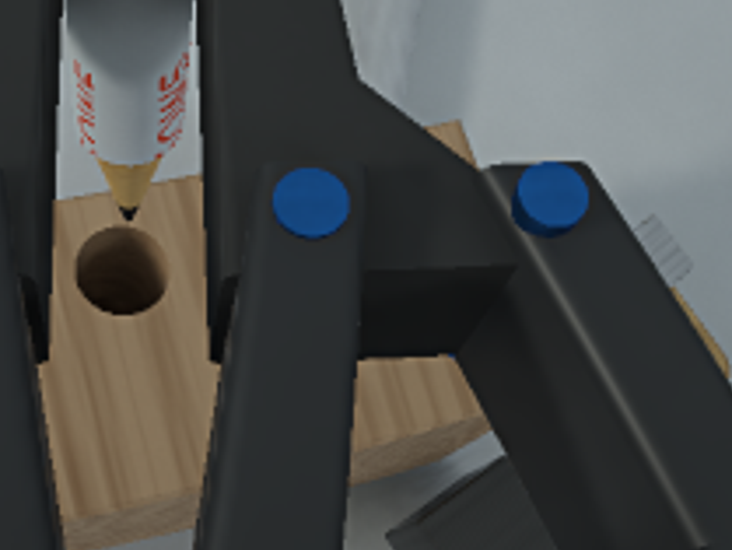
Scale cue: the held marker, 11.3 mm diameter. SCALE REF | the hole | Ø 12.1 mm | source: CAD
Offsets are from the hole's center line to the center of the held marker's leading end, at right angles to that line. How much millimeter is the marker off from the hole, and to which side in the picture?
0.8 mm to the left
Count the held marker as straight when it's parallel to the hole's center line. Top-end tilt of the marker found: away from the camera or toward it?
The top end is tilted 3° away from the camera.
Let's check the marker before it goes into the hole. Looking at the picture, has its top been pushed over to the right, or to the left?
Left
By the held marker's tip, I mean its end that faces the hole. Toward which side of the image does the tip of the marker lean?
Right
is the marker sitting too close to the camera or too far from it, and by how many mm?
too far from the camera, 2.9 mm
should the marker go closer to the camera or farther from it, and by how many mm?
closer to the camera, 2.9 mm
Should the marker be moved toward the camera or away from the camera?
toward the camera
